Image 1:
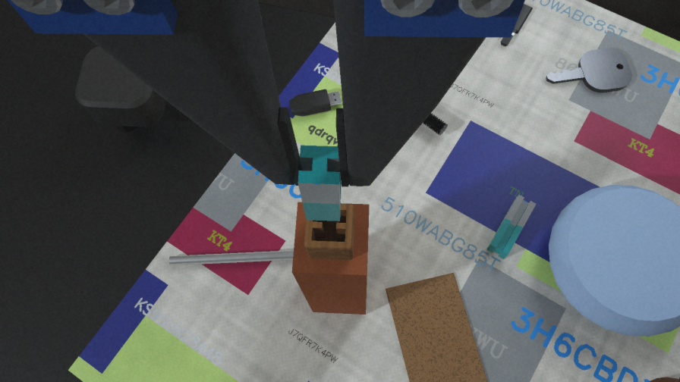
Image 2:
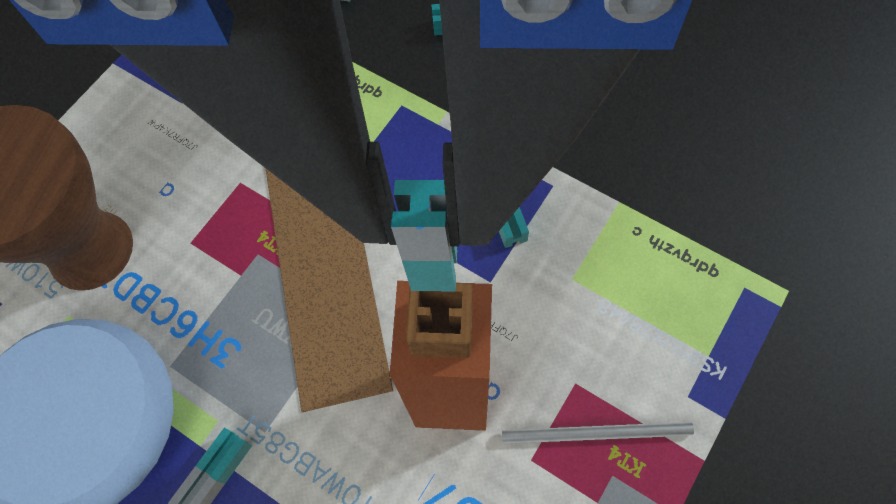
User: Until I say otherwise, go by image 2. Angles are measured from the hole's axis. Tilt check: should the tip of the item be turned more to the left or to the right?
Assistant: left

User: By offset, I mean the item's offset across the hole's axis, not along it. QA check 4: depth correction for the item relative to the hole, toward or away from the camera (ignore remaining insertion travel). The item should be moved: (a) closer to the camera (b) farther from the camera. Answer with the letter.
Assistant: a

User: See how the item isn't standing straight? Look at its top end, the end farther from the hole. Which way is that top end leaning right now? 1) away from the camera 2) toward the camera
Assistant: 1
